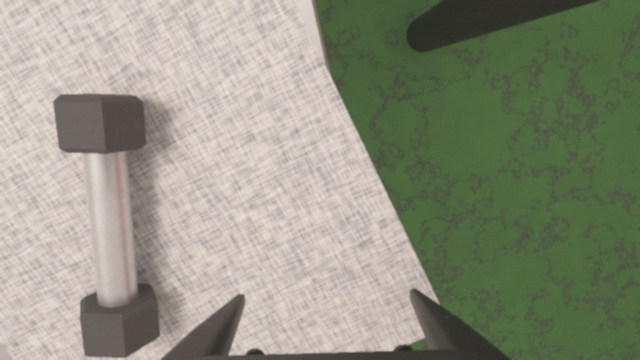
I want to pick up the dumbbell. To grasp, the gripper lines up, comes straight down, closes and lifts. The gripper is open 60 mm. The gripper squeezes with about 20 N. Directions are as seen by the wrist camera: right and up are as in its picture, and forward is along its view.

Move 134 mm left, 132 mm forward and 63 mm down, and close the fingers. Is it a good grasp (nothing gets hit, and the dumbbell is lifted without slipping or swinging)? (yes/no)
no

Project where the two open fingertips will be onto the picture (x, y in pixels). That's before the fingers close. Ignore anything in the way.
(88, 332) and (174, 330)

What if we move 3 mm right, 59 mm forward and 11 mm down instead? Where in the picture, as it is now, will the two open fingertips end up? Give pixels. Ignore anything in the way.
(273, 286) and (390, 283)

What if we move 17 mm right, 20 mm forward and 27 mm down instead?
(295, 349) and (439, 345)
